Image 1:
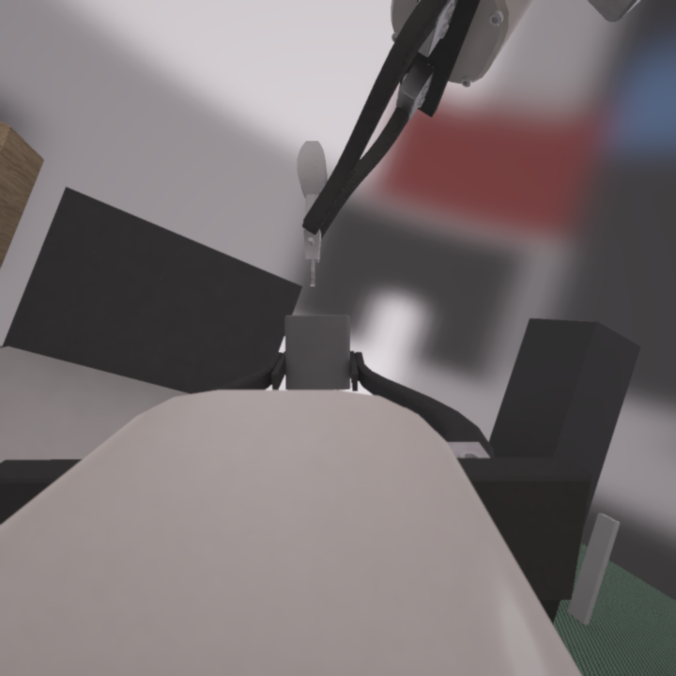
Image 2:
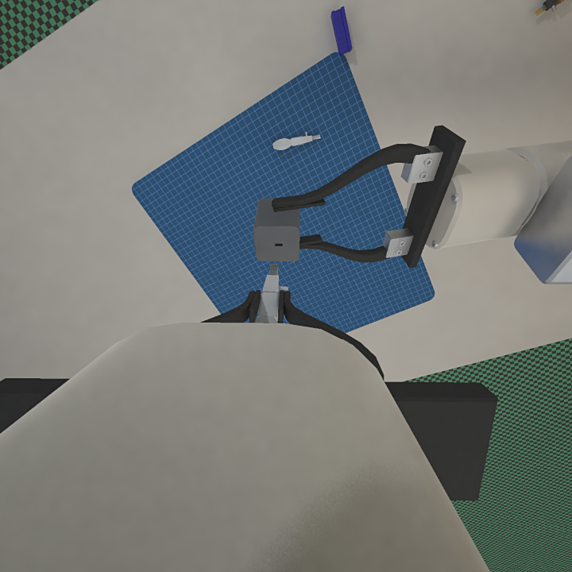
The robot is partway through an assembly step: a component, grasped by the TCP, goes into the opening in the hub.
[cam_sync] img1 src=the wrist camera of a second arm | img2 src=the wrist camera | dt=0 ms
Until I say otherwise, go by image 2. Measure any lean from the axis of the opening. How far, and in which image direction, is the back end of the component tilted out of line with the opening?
2° to the left
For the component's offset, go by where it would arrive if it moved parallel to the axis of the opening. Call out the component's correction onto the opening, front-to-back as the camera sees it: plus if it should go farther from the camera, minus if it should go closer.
-3.2 mm
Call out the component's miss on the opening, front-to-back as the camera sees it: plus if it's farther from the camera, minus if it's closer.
+3.2 mm
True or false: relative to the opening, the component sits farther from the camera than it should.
True
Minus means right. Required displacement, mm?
-1.3 mm
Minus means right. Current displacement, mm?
1.3 mm
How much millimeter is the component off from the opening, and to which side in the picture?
1.3 mm to the left
